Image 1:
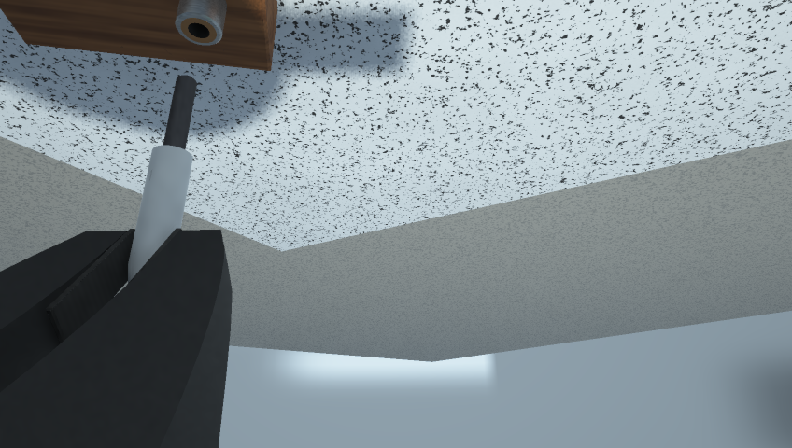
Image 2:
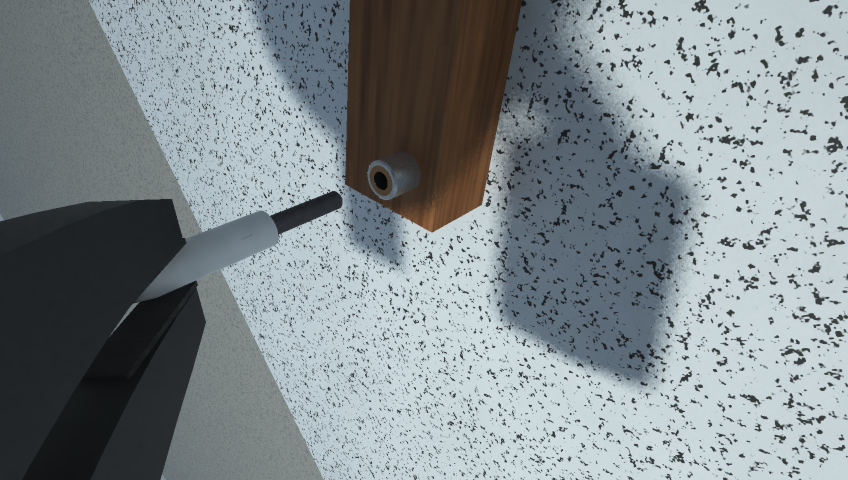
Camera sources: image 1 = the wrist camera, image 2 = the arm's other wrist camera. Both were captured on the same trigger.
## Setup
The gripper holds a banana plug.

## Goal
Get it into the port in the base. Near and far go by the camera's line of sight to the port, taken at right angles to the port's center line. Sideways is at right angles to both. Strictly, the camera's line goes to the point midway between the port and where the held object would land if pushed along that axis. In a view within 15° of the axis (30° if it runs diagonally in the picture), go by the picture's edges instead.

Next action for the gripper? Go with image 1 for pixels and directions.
It's lined up and straight, so push it straight in.
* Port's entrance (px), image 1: [198, 30]
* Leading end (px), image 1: [187, 79]
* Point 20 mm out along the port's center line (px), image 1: [184, 106]
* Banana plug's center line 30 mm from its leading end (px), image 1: [161, 212]
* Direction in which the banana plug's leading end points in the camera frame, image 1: [-0.01, -0.93, 0.38]
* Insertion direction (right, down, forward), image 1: [-0.01, -0.93, 0.38]
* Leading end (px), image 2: [338, 198]
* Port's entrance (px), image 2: [380, 180]
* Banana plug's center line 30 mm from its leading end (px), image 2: [208, 252]
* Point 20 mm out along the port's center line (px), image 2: [313, 208]
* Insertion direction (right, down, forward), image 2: [0.65, -0.37, 0.67]
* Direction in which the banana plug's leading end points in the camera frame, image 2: [0.65, -0.37, 0.67]
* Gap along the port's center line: 1.37 cm
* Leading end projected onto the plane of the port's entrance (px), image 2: [382, 180]
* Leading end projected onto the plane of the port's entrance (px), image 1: [196, 28]
